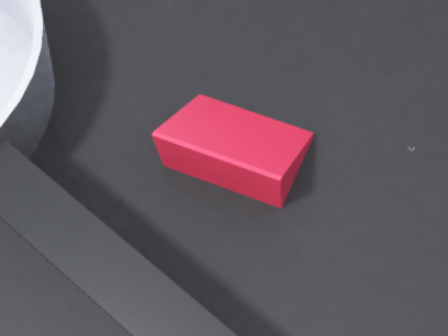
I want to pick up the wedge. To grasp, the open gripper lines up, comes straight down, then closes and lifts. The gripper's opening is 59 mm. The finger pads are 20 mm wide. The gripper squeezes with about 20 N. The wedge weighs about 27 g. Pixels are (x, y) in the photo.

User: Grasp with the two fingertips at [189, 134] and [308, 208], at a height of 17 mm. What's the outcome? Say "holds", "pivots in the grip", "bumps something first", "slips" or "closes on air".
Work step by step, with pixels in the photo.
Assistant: Way in: a finger hits the wedge at [170, 139].
Answer: bumps something first
